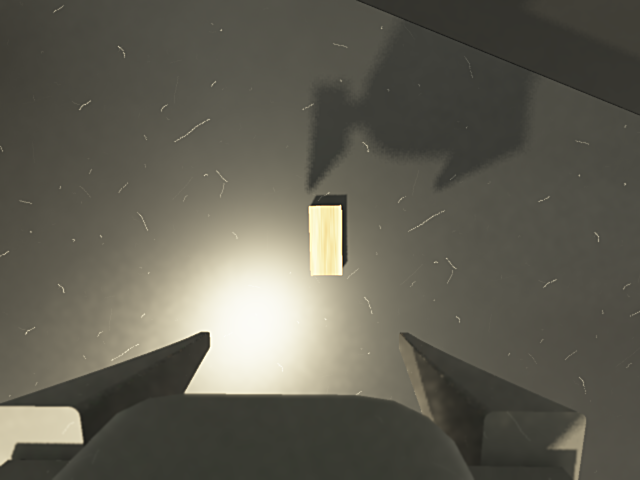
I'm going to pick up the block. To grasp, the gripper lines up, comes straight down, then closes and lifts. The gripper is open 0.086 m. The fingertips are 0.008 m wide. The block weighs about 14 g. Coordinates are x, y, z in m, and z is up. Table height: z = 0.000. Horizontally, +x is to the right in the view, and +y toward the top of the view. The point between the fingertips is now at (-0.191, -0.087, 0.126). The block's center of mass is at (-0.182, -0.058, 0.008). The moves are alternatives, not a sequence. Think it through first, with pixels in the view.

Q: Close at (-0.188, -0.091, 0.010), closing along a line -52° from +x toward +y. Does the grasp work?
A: Open fingertips: (286, 239) and (348, 316)
Their height above the table: 0.010 m
Way in: clear.
The fingers overlap it by 0.006 m from their tips.
They only catch its edge, so the first finger pushes it aside.
Answer: No

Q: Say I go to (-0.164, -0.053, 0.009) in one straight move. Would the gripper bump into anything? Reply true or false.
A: Path of the gripper's tip: (304, 339) to (346, 233)
Height above the table: 0.126 m to 0.009 m
Nothing is in the way.
Answer: false

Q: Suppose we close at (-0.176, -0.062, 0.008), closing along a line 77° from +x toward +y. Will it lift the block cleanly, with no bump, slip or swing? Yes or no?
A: Open fingertips: (320, 291) and (344, 194)
Their height above the table: 0.008 m
Way in: clear.
The fingers overlap it by 0.008 m from their tips.
Width at the pads: 0.059 m
Once gripped, the pads press on it about 5° from head-on.
Weight: about 14 g
Center of mass: (325, 239), 0.007 m horizontally from the middle of where it's gripped
The pads can hold that.
Answer: Yes
